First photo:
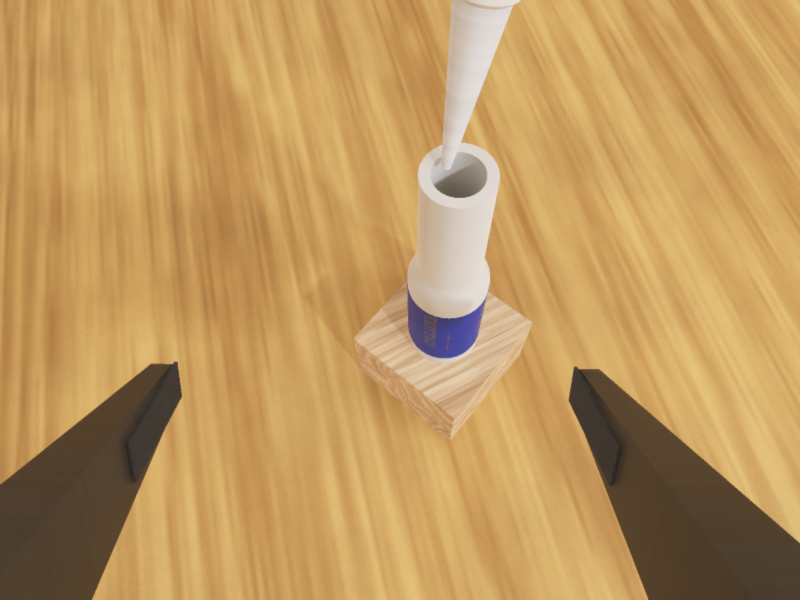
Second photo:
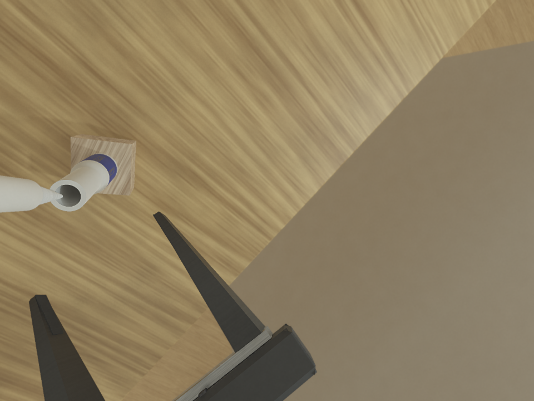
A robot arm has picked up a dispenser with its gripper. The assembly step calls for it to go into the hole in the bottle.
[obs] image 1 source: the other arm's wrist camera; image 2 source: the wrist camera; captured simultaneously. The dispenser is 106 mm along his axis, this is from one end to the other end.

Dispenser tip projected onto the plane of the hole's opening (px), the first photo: (445, 168)

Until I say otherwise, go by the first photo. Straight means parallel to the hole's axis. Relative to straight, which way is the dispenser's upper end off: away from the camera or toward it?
Its upper end is off away from the camera.

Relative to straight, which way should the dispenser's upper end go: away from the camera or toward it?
Its upper end should go toward the camera.
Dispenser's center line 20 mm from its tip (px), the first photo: (464, 80)
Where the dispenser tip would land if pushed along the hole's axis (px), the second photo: (60, 196)
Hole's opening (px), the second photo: (67, 195)

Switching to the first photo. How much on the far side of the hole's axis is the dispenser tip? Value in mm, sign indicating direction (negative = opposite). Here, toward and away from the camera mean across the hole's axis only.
1.5
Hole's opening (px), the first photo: (458, 174)
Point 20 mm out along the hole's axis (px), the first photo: (465, 106)
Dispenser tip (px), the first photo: (445, 166)
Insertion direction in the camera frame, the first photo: [0.02, 0.44, 0.90]
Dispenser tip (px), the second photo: (60, 196)
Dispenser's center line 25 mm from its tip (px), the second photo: (38, 195)
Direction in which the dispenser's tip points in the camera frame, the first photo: [-0.12, 0.65, 0.75]

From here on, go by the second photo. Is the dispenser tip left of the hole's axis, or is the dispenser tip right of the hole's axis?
Left

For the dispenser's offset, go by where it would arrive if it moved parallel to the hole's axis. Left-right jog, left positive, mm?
-3.2 mm
